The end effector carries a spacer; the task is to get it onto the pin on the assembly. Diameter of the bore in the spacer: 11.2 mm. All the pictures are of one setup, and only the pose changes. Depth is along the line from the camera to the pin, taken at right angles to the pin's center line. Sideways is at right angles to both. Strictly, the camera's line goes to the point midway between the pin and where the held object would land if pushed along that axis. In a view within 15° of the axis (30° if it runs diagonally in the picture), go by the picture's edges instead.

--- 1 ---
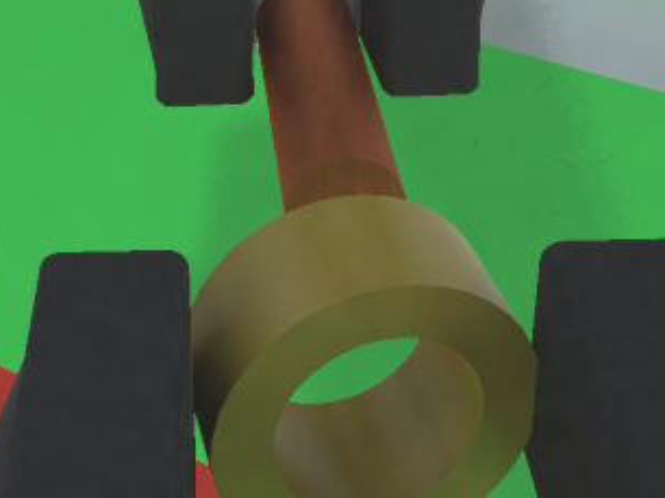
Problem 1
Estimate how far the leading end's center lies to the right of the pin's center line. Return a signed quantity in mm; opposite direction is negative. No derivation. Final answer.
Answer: -2.1
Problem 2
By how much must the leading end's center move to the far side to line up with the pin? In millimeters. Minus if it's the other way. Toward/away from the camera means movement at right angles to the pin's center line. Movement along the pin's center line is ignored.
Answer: +2.8
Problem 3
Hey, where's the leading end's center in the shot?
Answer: (334, 324)
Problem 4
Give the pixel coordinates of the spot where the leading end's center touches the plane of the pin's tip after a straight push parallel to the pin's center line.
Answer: (307, 181)

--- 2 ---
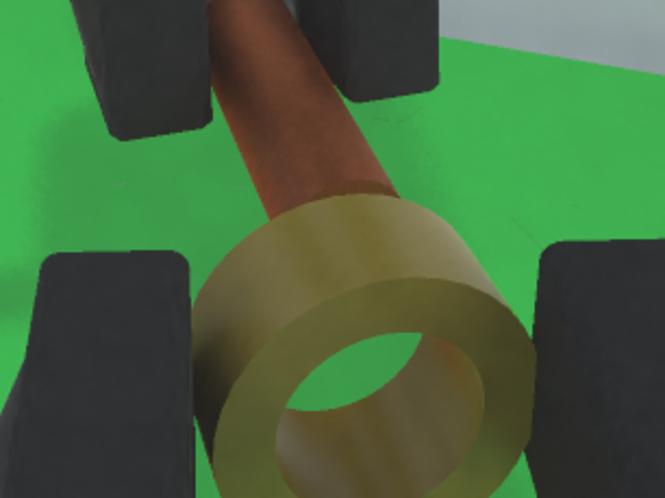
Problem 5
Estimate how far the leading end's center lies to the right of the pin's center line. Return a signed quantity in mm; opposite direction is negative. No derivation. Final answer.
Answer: -3.1
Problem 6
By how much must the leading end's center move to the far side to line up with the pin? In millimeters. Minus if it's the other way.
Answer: +1.8
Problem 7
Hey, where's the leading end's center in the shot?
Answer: (333, 327)
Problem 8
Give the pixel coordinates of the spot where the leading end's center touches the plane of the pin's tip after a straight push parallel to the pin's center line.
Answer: (292, 236)

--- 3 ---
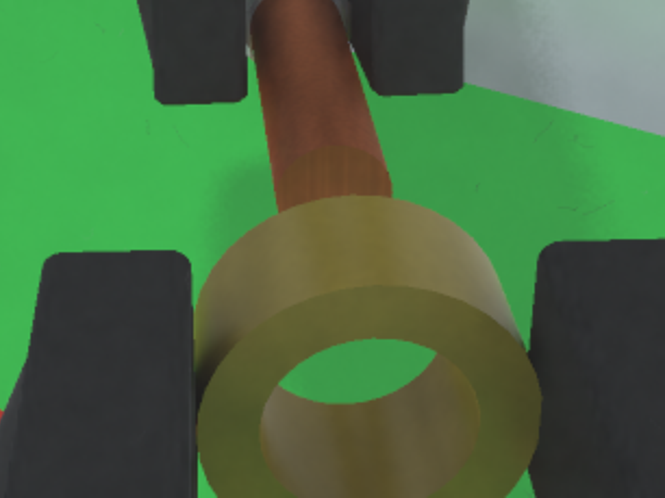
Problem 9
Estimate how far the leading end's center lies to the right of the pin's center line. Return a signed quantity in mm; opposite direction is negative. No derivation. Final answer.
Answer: -0.9
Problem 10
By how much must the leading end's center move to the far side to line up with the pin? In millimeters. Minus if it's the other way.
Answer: +3.4
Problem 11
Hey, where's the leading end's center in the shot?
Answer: (348, 324)
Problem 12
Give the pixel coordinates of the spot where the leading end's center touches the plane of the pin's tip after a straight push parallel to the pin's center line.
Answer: (312, 157)

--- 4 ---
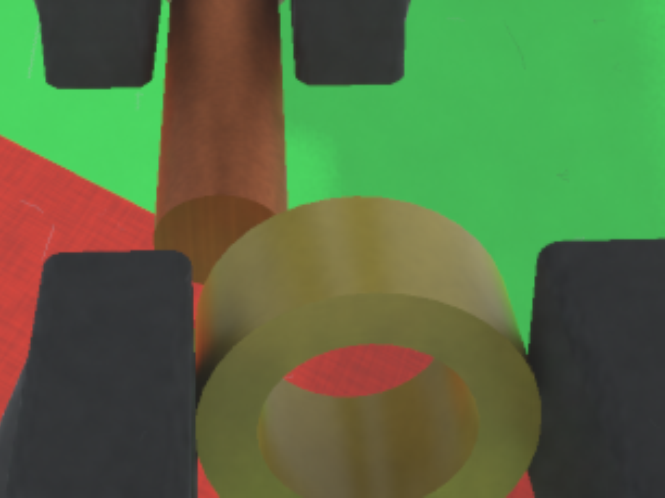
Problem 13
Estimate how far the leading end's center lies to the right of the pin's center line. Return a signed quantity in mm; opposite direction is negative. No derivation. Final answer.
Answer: +7.3
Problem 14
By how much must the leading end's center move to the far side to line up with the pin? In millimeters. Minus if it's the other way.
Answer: -0.4
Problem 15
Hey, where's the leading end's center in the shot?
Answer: (351, 321)
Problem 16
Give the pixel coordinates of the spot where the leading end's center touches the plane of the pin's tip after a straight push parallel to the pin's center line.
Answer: (344, 244)

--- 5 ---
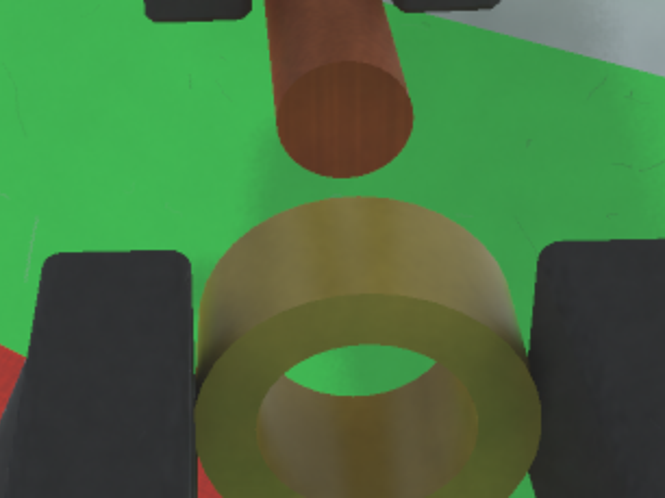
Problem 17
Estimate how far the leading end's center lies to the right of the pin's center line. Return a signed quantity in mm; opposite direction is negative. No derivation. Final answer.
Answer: -1.4
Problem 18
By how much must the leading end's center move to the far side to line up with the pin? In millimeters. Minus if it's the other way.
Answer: -8.0
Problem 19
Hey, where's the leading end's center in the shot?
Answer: (354, 320)
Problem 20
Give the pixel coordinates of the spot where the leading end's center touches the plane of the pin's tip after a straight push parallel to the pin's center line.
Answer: (340, 234)

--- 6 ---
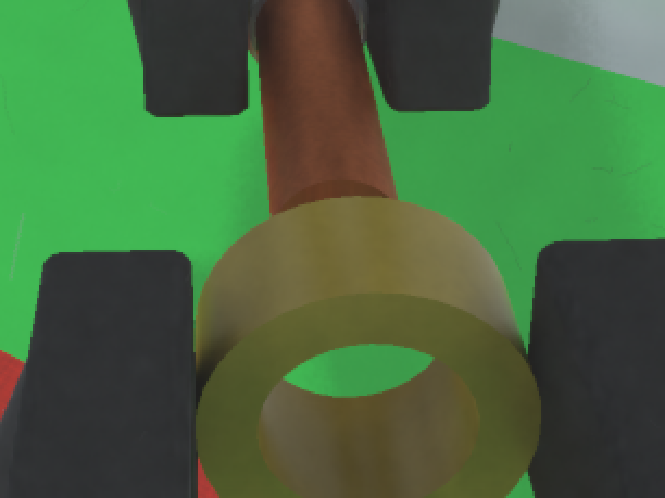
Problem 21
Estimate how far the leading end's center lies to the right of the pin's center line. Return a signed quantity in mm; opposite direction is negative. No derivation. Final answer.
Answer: 0.0
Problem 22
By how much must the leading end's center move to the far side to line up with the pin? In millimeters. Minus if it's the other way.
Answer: 0.0
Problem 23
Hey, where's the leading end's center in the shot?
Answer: (351, 321)
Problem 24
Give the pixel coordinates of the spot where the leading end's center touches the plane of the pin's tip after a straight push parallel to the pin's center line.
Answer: (338, 234)
